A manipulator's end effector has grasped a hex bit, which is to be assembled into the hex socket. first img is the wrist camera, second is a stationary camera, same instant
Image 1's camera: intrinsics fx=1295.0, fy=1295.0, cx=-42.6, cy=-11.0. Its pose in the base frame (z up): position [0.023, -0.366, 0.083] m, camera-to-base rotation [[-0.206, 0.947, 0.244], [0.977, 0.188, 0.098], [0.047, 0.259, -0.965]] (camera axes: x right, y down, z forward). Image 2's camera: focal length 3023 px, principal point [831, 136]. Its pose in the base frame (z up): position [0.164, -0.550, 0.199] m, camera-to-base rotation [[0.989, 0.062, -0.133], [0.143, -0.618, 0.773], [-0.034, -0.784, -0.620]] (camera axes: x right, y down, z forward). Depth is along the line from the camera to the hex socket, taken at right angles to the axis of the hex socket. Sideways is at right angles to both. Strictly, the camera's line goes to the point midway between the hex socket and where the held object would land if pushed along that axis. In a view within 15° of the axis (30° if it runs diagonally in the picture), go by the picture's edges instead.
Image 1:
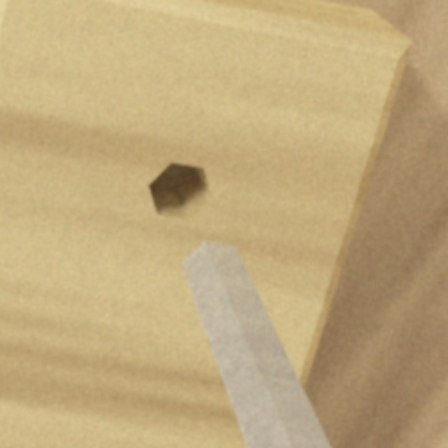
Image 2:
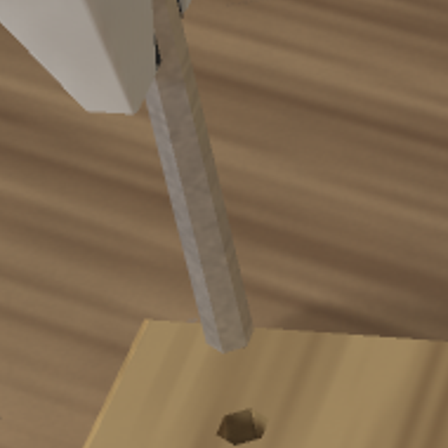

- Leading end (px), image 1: [212, 266]
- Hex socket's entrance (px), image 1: [180, 191]
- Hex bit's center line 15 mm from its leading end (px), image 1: [255, 371]
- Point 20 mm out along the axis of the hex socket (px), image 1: [239, 306]
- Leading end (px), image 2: [230, 338]
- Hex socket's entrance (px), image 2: [242, 426]
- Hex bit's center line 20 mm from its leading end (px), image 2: [195, 193]
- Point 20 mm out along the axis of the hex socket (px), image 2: [212, 283]
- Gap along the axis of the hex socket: 12.6 mm
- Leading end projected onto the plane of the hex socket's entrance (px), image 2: [249, 427]
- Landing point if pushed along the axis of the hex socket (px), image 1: [178, 198]

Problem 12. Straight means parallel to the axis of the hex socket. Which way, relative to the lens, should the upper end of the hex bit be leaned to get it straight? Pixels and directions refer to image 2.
Away from the lens

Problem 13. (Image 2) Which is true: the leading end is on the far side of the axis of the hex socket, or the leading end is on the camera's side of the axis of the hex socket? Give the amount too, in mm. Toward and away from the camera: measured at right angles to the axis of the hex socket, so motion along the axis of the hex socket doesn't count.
0.3 mm to the camera's side

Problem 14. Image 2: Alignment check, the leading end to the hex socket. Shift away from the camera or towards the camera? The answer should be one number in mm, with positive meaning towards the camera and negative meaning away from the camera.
-0.3

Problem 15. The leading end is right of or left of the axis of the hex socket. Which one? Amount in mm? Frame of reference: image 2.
0.6 mm right

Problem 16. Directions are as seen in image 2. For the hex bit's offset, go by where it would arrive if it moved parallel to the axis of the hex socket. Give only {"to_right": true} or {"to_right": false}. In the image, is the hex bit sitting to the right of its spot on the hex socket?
{"to_right": true}

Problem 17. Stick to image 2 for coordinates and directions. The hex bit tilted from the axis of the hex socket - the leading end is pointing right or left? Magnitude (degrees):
1.2° right

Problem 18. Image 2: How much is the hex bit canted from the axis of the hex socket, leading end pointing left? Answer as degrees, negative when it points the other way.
-1.2

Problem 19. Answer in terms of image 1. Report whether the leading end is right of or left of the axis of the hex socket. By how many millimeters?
0.5 mm left

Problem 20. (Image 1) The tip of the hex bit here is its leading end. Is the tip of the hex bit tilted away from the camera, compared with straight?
Yes

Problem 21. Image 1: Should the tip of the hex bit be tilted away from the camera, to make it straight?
No
